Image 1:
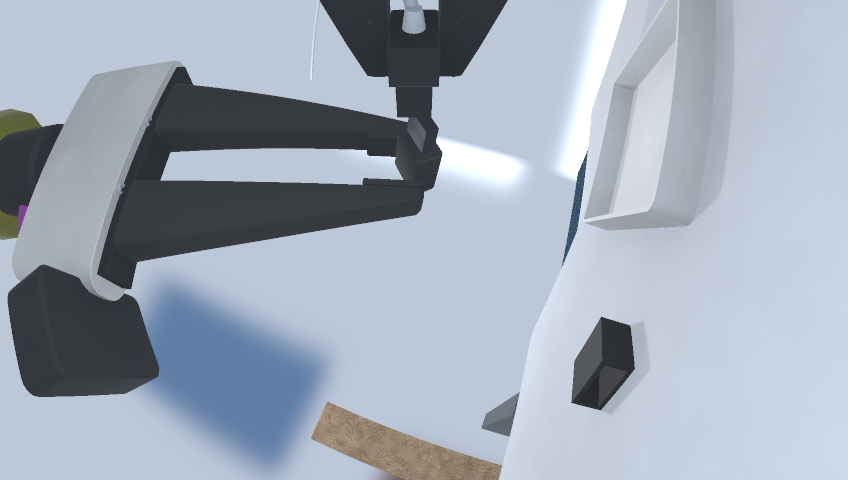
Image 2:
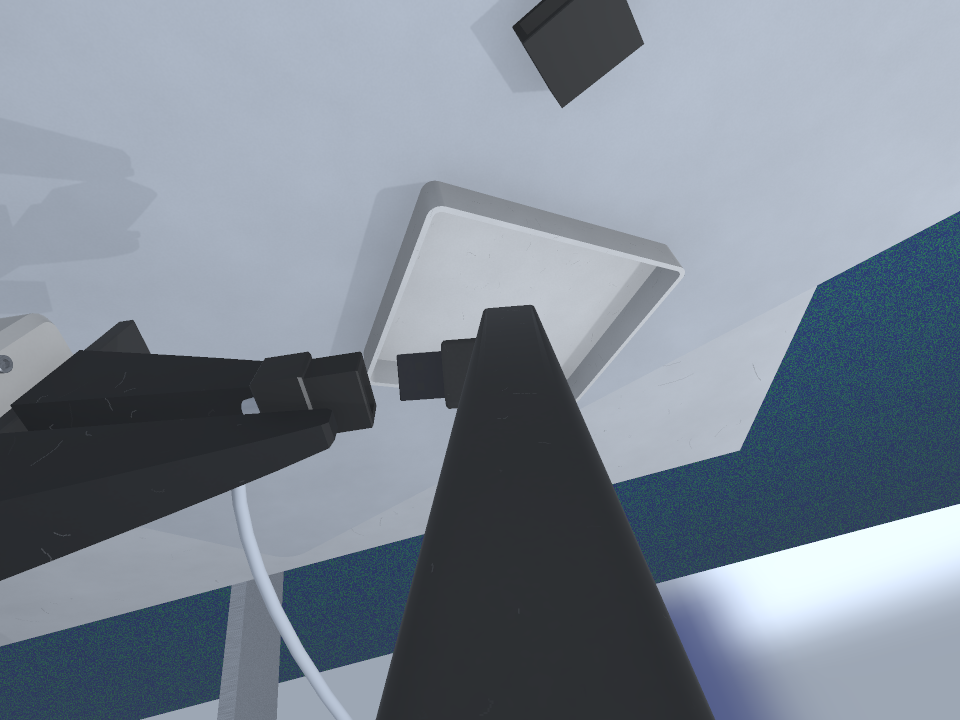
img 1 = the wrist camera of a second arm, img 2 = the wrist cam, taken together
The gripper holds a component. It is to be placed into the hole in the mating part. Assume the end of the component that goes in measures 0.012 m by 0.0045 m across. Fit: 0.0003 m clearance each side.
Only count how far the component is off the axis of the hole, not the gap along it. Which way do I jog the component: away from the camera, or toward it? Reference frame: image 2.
toward
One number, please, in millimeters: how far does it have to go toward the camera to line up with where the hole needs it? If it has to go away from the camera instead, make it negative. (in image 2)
+2.4 mm
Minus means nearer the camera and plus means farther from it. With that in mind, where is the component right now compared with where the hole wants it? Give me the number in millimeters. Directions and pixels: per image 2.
+2.4 mm
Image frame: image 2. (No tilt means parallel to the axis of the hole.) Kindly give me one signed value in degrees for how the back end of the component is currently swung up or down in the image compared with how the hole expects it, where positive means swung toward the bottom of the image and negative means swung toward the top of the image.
+4.5°
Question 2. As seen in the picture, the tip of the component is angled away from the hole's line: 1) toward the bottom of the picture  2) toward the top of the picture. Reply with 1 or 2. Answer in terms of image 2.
2
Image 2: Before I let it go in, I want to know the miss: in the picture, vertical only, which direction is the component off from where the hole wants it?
Up
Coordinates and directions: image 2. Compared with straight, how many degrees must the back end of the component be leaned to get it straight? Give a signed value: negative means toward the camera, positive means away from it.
+4.2°
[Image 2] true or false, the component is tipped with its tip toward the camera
false
